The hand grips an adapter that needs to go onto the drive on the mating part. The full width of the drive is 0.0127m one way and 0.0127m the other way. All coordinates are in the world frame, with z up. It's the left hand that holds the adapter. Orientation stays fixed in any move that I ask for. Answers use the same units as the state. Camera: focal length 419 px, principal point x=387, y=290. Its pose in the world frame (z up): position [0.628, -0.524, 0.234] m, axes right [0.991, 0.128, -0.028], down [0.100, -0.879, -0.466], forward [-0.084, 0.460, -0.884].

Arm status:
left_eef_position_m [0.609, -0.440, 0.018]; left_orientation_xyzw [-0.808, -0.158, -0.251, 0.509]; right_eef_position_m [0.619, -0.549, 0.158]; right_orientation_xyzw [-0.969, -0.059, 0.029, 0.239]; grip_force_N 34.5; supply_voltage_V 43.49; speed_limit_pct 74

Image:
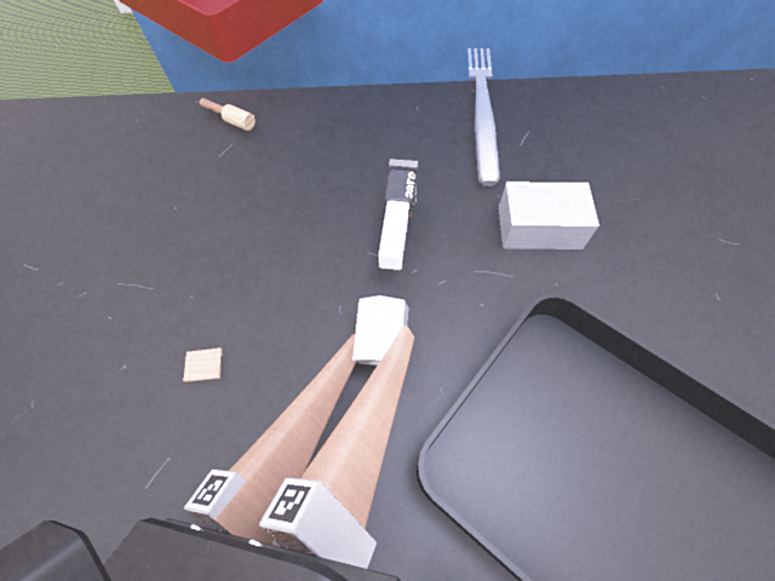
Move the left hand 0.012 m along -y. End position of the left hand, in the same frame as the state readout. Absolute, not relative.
[0.609, -0.452, 0.018]
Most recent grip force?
34.5 N
